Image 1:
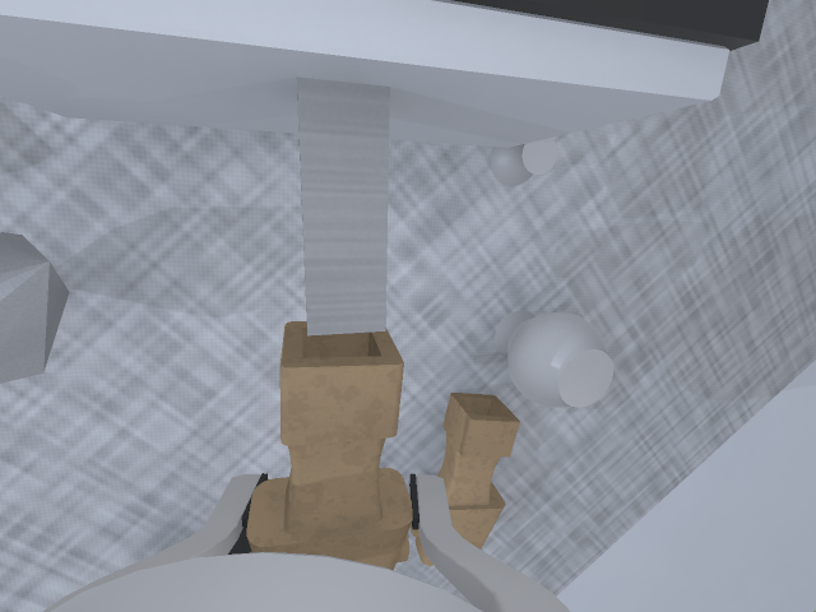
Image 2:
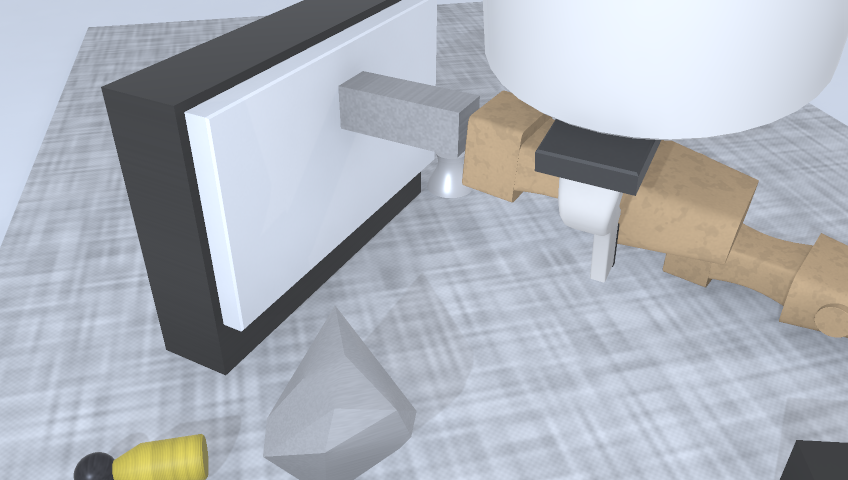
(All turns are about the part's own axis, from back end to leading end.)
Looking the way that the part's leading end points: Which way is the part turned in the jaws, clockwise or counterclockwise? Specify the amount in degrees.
Clockwise, 12°
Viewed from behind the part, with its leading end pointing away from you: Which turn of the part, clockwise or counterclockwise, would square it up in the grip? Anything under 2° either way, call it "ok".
Counterclockwise
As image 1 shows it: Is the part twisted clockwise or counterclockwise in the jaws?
Counterclockwise
